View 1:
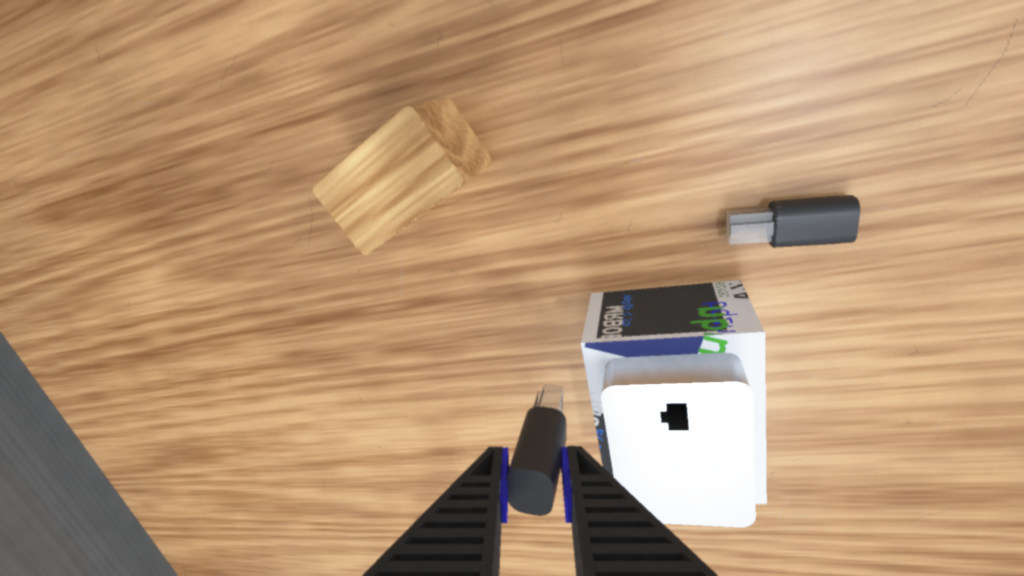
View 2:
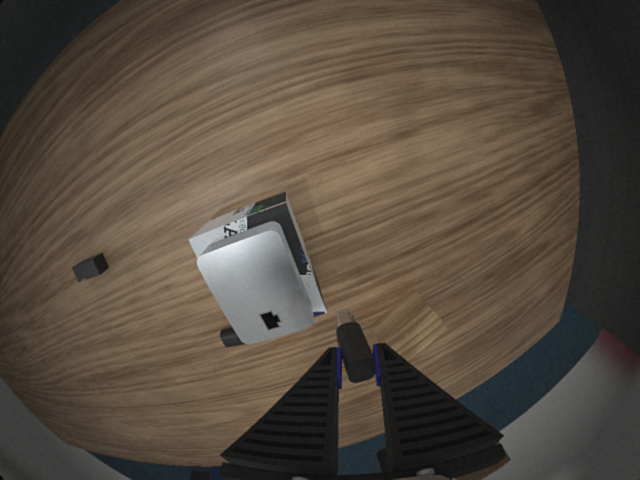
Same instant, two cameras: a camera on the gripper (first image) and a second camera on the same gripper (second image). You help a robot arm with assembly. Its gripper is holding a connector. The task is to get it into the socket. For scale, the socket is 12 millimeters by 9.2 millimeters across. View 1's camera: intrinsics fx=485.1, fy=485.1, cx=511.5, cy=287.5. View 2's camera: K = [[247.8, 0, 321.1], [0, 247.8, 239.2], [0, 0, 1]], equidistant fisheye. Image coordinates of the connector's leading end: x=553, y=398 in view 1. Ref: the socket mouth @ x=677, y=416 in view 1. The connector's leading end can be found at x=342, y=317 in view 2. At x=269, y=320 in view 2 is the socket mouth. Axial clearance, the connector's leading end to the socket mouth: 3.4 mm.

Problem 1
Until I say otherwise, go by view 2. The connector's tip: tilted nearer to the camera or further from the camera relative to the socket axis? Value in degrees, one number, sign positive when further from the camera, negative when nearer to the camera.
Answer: 0
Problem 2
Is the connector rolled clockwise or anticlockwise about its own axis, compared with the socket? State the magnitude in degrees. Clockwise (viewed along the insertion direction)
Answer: Clockwise, 10°
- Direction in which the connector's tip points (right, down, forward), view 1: [0.23, -0.41, 0.88]
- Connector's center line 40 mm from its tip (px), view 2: x=361, y=368
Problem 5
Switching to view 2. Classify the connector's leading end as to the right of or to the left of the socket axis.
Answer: Right
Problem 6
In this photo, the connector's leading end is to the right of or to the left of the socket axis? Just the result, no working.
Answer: Right
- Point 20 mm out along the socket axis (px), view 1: x=682, y=459
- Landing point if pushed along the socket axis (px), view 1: x=555, y=392
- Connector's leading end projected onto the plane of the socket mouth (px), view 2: x=341, y=314
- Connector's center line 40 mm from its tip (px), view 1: x=531, y=487
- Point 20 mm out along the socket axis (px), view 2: x=268, y=344
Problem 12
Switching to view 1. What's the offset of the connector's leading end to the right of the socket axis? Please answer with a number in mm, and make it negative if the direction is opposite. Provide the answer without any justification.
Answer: -41.7
